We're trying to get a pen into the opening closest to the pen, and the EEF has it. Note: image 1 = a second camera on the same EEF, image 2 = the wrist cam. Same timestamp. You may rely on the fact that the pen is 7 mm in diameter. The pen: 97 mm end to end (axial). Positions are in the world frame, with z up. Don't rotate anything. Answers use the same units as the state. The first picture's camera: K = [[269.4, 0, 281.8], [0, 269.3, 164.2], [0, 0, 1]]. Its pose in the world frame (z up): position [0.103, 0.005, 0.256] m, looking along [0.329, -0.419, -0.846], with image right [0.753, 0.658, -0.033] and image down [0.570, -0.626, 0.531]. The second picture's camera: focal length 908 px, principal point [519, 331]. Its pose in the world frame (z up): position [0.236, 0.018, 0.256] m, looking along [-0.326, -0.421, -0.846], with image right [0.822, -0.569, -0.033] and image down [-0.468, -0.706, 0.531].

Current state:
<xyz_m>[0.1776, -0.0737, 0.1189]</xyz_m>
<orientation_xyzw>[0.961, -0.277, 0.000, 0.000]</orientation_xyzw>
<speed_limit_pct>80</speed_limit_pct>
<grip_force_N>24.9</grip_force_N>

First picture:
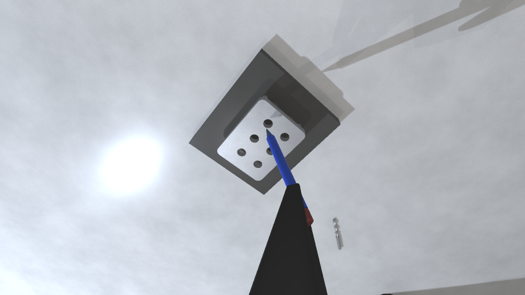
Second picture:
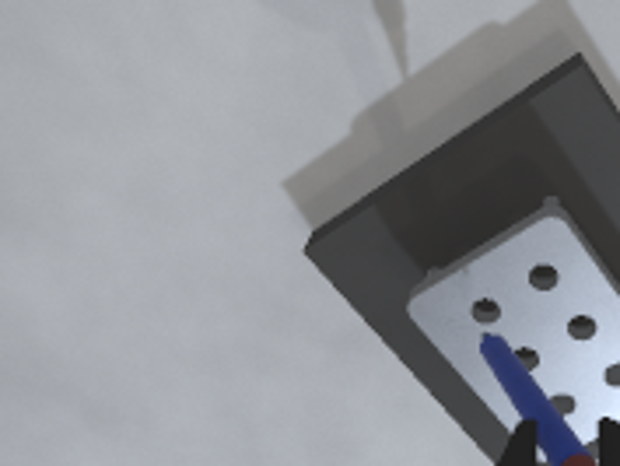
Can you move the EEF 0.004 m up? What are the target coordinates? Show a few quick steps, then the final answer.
Now at [0.1776, -0.0737, 0.1189]
Move by [0.0000, 0.0000, 0.0040]
x: 0.1776 + 0.0000 = 0.1776
y: -0.0737 + 0.0000 = -0.0737
z: 0.1189 + 0.0040 = 0.1229
So: [0.1776, -0.0737, 0.1229]
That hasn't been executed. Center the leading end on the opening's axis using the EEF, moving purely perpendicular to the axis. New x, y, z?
[0.1778, -0.0733, 0.1189]
